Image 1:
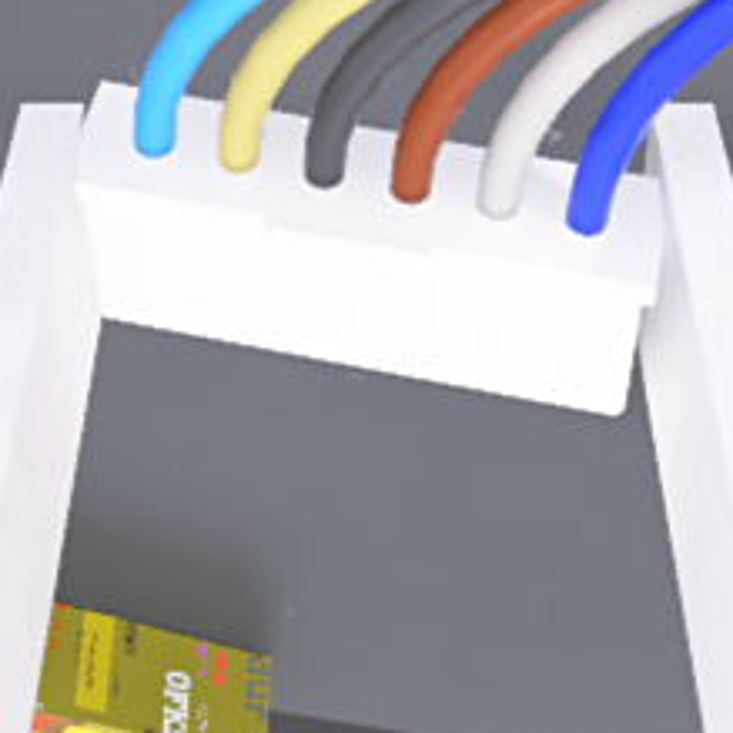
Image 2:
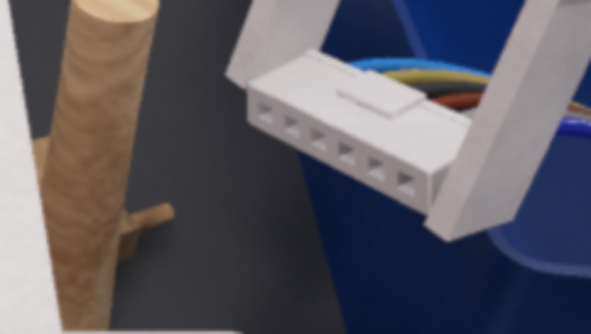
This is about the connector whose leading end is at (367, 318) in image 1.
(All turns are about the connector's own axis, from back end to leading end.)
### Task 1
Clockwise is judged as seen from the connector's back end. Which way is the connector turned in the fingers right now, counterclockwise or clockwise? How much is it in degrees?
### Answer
Clockwise, 13°
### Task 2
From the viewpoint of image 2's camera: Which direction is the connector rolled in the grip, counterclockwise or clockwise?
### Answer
Counterclockwise
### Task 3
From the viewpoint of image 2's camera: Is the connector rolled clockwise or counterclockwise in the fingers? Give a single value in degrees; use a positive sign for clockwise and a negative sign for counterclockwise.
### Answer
-13
